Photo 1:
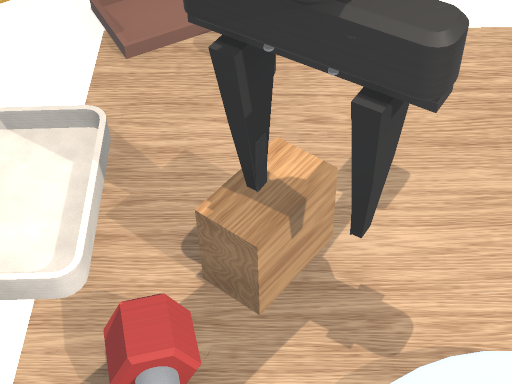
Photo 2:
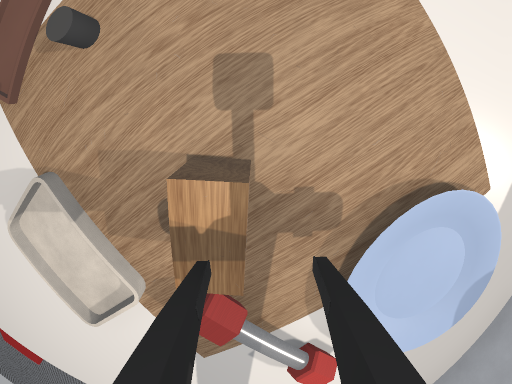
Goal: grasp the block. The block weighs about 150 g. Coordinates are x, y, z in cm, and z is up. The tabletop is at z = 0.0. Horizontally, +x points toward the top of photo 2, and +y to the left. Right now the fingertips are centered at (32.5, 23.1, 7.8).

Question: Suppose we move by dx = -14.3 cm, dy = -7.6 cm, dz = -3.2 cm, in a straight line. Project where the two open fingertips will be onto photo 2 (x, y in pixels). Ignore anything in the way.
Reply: (305, 361) and (361, 353)

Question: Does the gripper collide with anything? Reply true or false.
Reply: false

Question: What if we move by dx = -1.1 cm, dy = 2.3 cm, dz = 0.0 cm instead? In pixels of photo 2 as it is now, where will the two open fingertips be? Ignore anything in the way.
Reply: (175, 280) and (272, 279)

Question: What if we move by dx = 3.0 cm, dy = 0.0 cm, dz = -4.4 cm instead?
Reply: (217, 195) and (303, 192)

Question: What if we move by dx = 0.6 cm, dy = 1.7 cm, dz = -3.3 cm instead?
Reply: (193, 232) and (280, 229)

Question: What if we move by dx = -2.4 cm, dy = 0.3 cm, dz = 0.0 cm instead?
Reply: (208, 297) and (303, 294)
